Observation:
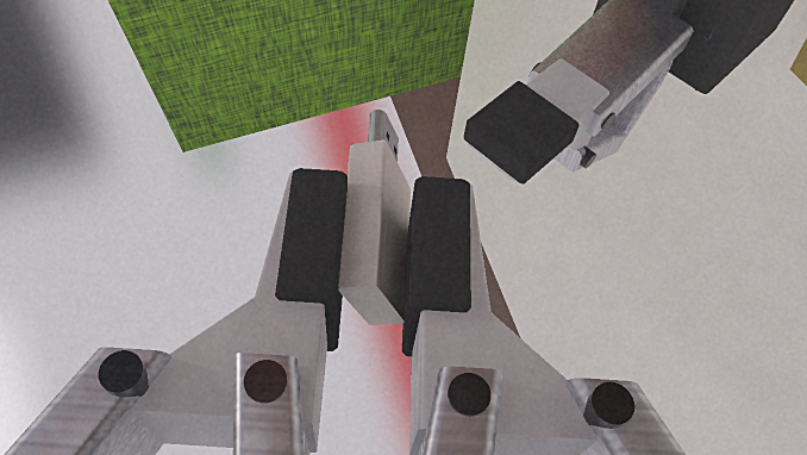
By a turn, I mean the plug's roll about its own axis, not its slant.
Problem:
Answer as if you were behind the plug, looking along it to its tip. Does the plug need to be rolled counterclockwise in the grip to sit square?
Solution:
no
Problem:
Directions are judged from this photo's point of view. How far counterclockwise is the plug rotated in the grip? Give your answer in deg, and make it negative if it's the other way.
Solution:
+19
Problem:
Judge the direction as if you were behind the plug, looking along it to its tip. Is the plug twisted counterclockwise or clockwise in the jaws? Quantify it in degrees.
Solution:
counterclockwise, 19 degrees
